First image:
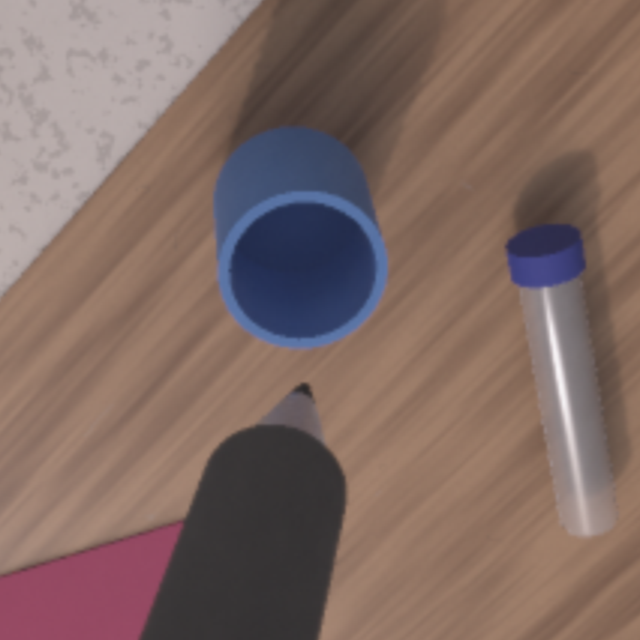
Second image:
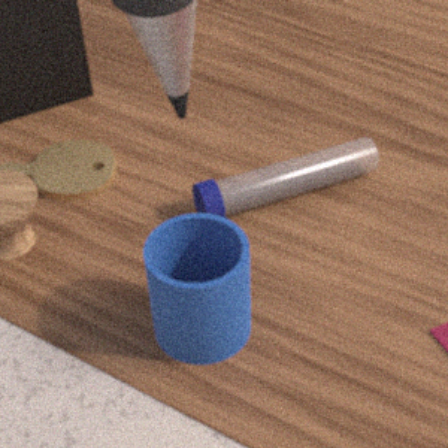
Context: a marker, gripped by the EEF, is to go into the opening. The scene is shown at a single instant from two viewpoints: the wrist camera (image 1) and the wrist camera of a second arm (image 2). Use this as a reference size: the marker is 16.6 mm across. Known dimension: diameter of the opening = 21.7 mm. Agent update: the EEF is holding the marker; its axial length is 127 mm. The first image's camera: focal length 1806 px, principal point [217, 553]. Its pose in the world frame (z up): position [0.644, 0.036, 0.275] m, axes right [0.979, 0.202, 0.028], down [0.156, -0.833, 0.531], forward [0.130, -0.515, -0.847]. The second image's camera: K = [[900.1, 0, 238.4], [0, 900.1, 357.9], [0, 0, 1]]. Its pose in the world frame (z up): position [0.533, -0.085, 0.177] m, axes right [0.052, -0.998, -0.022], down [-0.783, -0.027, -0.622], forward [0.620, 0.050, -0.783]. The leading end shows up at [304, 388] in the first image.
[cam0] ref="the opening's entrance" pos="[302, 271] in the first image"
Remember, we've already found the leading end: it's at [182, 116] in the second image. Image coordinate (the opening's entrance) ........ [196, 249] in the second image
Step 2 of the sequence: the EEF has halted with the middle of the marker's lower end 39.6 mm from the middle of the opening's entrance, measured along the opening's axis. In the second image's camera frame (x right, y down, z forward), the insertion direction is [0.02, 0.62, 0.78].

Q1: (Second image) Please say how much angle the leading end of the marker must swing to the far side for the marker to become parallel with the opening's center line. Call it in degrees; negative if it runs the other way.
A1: -10.5
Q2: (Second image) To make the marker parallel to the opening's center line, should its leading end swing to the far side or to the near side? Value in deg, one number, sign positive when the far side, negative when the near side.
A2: -10.5
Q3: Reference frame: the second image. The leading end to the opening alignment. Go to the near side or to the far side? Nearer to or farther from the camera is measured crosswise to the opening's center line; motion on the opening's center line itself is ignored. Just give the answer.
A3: far side
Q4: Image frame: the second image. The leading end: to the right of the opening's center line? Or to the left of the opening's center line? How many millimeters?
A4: left, 1 mm
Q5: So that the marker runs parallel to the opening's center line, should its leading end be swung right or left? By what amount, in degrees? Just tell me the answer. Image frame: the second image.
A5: left, 4.4°
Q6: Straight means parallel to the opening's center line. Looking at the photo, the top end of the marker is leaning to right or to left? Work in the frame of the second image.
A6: left
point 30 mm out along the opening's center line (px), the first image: [318, 361]
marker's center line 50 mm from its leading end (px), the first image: [252, 564]
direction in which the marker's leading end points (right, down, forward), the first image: [0.15, -0.45, 0.88]
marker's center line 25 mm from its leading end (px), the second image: [162, 15]
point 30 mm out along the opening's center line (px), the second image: [188, 146]
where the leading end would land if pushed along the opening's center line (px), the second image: [194, 257]
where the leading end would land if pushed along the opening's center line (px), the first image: [285, 266]
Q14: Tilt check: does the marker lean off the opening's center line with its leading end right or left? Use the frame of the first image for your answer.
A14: right
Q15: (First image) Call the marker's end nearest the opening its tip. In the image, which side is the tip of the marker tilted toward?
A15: Right
